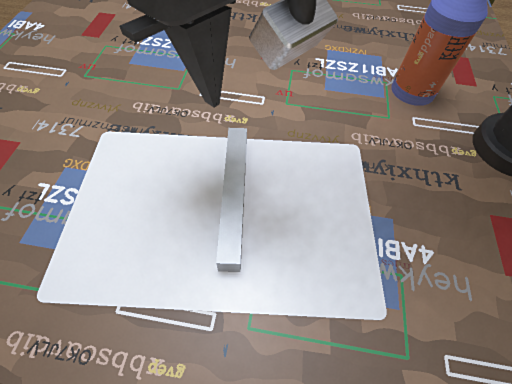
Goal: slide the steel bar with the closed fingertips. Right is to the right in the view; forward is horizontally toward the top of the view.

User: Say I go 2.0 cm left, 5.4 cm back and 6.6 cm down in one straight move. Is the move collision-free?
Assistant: Yes.
